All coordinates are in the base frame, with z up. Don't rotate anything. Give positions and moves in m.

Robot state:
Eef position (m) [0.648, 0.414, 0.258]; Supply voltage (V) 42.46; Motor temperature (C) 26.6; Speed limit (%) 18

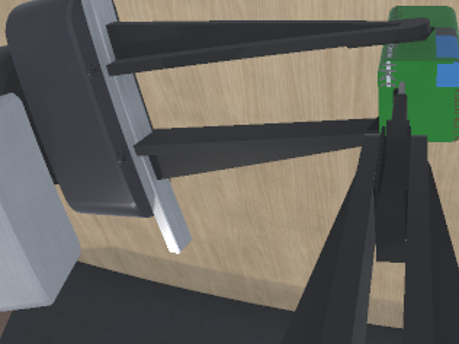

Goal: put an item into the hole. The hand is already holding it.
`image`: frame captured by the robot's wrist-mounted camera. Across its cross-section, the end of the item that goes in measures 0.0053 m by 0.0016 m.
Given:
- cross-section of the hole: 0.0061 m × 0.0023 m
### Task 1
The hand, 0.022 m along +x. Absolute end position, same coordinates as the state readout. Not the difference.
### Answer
[0.670, 0.414, 0.258]
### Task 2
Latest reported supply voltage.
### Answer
42.46 V
